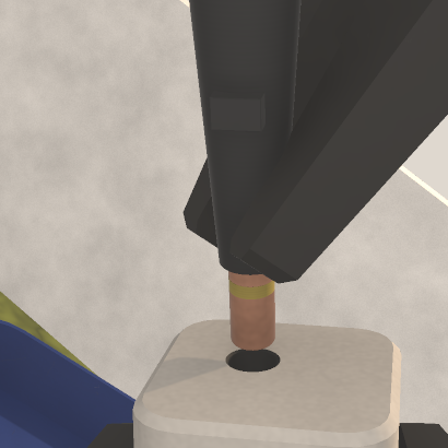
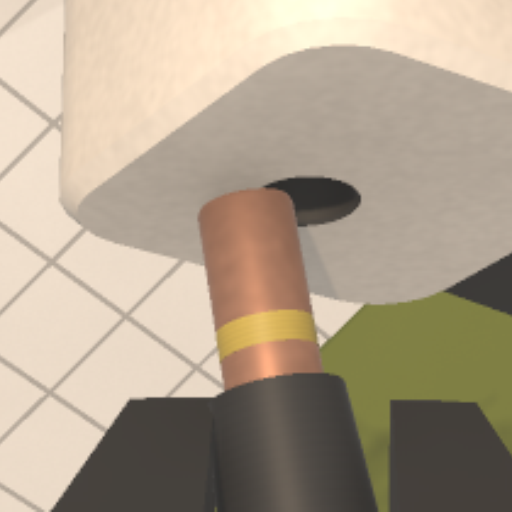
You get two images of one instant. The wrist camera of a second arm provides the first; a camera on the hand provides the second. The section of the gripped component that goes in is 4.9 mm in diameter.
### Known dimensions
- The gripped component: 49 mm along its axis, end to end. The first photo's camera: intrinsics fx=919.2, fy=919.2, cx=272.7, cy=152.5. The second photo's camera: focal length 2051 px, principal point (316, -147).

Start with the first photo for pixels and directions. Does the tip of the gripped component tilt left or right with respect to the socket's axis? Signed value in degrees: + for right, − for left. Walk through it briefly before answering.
Tip at (253, 338)
30 mm back along its center line: (246, 74)
If it were straight, that would be at (253, 64)
The difference has a component of 6.6 px left
At about 10.04 px/mm, that's 6.6 / 10.04 = 0.7 mm
Its back end leans asin(0.7 / 30) = 1° that way, so its tip points right
=> 1
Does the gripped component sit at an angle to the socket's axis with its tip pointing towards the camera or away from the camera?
Away
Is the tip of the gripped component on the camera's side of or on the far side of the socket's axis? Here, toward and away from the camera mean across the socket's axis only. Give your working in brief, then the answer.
The first photo: tip at (253, 338), socket at (252, 359)
The second photo: tip at (244, 206), socket at (304, 201)
Let g be the gap along the axis, d the offset away from the first photo's camera, and s the offset to the right in the first photo
s ≈ 0.0 mm
In the first photo it looks 2.3 mm out along the axis: 0.9 g + 0.43 d = 2.3
In the second photo it looks -3.1 mm across the axis (right is positive): -0.89 d + 0.46 s = -3.1
Solving: g = 0.9 mm, d = 3.5 mm
=> Far side
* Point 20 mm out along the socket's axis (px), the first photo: (253, 176)
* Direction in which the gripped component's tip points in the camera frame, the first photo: [0.01, 0.93, 0.37]
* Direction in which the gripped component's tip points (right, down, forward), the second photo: [-0.17, -0.85, 0.49]
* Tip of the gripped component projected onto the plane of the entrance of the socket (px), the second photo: (244, 190)
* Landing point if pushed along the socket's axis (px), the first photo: (253, 345)
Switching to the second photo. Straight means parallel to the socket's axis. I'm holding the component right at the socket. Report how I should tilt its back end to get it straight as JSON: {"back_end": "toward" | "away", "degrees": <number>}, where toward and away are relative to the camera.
{"back_end": "toward", "degrees": 5}
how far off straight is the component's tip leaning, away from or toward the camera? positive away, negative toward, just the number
-5°
